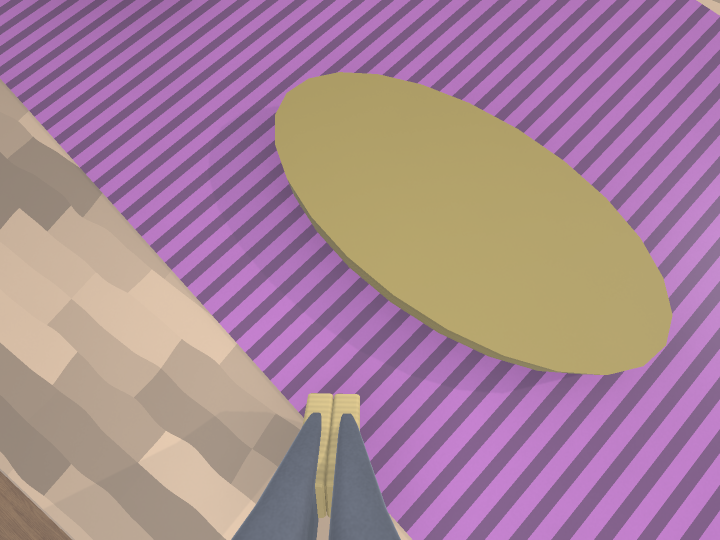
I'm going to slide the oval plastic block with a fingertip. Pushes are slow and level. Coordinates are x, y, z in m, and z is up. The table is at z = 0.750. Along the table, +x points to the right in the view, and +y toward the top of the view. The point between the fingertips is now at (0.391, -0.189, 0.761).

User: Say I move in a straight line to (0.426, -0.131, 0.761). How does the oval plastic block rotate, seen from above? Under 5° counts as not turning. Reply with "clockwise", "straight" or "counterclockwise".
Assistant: straight

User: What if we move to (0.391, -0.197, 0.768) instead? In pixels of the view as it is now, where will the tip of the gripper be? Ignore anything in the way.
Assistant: (332, 439)

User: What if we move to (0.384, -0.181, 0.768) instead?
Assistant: (312, 384)

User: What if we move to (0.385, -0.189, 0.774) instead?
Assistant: (310, 414)
